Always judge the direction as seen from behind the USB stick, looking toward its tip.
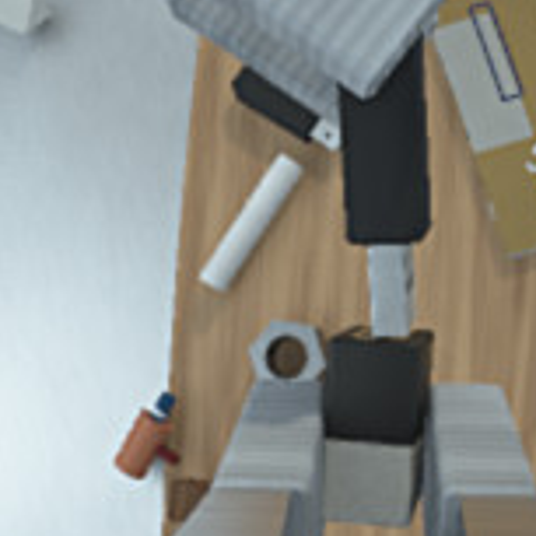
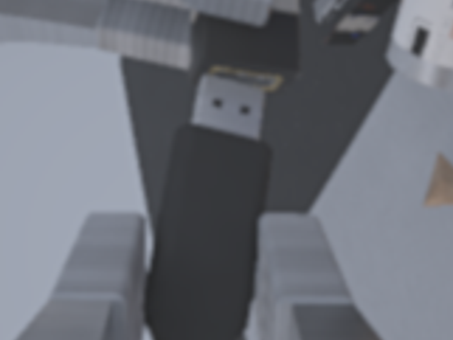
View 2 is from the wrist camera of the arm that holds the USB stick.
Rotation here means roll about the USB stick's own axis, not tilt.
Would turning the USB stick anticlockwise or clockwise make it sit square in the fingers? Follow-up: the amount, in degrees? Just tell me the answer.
Anticlockwise, 13 degrees
